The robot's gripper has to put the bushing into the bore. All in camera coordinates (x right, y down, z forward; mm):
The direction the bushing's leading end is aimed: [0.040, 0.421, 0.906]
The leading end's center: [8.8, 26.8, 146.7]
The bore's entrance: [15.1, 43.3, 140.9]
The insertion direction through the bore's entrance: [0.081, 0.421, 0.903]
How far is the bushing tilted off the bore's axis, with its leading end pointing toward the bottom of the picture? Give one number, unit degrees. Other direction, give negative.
-0.1
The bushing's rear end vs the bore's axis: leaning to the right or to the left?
right
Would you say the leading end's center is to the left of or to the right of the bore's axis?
left
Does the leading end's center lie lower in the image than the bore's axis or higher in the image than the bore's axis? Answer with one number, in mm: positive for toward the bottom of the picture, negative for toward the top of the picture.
-17.4
